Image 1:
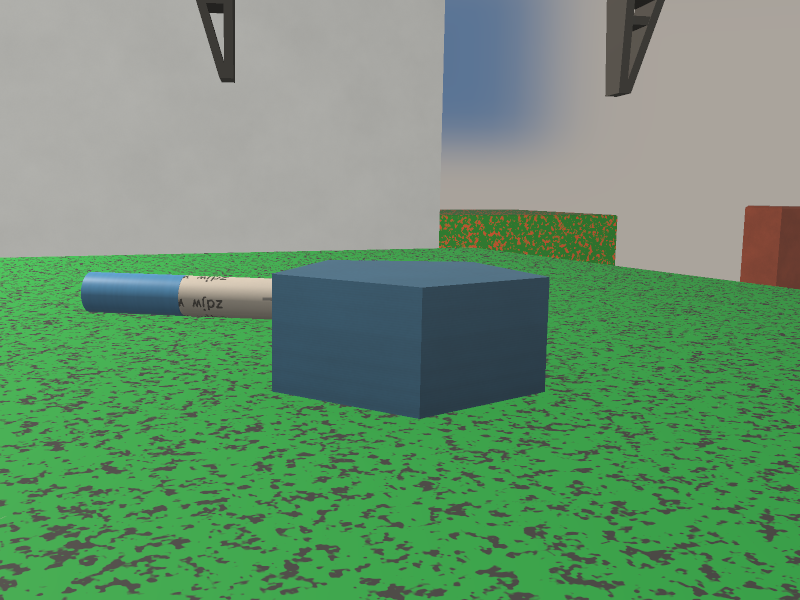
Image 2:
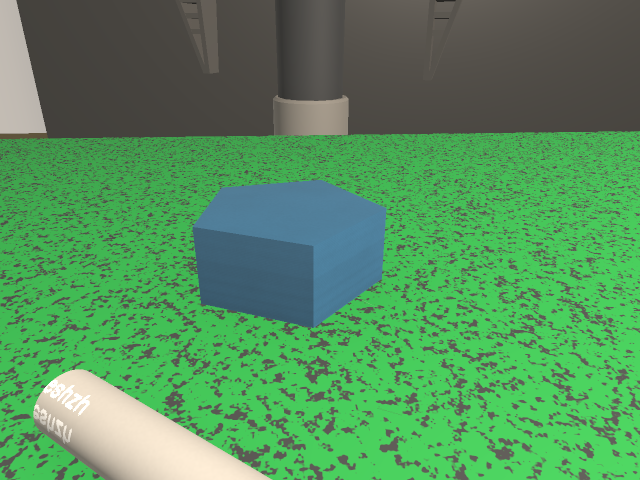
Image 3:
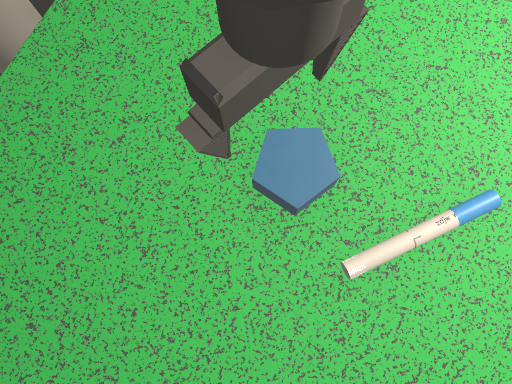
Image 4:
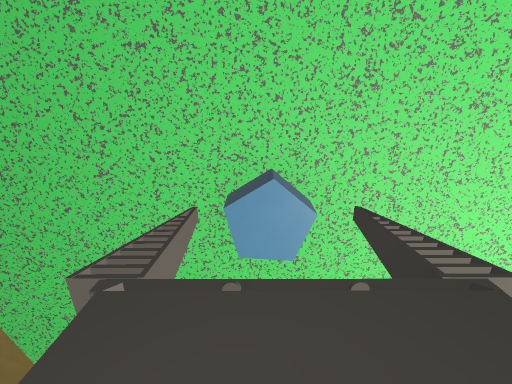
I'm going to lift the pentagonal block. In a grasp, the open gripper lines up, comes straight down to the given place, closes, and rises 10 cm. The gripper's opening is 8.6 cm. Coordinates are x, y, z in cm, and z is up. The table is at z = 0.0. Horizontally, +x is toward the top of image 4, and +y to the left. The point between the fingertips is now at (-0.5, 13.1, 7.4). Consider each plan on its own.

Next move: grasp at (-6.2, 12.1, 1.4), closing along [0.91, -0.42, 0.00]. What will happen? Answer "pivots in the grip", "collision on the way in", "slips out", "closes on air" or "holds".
collision on the way in

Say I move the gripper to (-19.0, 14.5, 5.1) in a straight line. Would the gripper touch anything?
No

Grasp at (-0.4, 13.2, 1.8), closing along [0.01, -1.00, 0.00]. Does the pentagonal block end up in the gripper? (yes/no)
no

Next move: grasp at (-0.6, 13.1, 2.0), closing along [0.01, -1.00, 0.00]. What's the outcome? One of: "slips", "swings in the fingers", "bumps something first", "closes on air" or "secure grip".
slips

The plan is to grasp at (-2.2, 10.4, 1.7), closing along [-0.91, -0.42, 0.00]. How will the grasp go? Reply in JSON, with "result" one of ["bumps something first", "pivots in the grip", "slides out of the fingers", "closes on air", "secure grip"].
{"result": "slides out of the fingers"}

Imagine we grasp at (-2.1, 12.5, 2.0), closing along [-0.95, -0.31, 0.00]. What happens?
A finger hits the pentagonal block on the way in.

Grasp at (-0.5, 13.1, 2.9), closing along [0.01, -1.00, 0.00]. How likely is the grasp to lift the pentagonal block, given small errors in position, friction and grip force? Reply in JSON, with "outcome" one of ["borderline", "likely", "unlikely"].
{"outcome": "unlikely"}

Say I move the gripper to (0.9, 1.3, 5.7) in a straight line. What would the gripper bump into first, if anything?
Nothing

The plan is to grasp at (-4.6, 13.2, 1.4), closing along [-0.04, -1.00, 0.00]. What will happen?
It's held firmly, and lifts cleanly.

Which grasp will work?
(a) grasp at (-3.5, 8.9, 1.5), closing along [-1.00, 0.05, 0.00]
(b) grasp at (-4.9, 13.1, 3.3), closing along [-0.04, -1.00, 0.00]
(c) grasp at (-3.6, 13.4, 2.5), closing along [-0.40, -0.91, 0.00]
(c)
